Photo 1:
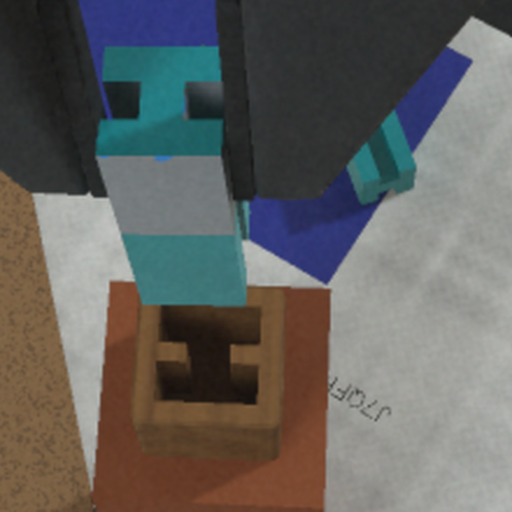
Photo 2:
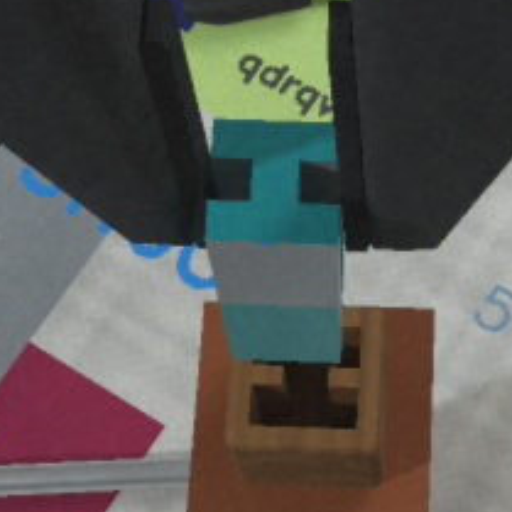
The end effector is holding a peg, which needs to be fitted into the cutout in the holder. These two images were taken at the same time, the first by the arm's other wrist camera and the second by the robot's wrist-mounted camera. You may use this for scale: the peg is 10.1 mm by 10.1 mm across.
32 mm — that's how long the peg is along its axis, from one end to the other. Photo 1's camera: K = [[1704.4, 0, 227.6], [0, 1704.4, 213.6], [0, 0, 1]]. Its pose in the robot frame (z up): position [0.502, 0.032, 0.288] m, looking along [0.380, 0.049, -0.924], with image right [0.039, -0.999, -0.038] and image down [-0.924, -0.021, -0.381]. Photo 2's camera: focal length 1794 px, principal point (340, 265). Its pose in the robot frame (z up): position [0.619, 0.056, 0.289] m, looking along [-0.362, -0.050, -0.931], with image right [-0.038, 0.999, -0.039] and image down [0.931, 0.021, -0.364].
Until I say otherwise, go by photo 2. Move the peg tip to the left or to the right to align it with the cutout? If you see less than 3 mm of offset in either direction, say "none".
none
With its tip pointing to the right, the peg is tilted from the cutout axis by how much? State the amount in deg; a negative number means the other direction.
-1
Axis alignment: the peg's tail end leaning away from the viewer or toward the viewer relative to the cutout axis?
Toward
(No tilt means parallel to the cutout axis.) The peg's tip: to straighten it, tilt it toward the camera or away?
Toward, by 3°.
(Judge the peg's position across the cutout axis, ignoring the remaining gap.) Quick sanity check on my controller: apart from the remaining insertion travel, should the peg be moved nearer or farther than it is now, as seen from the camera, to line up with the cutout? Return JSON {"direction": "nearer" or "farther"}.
{"direction": "farther"}
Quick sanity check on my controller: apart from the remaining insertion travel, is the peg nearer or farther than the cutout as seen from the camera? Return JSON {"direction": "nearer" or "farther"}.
{"direction": "nearer"}
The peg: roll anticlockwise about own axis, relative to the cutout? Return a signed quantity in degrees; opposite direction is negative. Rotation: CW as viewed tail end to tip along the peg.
1
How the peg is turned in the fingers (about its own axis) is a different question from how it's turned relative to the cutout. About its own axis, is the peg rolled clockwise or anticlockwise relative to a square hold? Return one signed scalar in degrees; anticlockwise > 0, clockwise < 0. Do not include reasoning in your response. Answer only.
0
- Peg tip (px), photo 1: (196, 257)
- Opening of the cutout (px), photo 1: (208, 353)
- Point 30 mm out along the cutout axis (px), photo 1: (192, 257)
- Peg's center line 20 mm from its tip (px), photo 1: (176, 167)
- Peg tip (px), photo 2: (288, 309)
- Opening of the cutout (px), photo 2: (305, 375)
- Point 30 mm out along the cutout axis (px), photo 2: (286, 276)
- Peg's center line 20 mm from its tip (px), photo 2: (280, 236)
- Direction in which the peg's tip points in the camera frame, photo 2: [0.01, 0.33, 0.94]
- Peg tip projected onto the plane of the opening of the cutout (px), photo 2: (304, 390)
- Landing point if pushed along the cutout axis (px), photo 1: (209, 339)
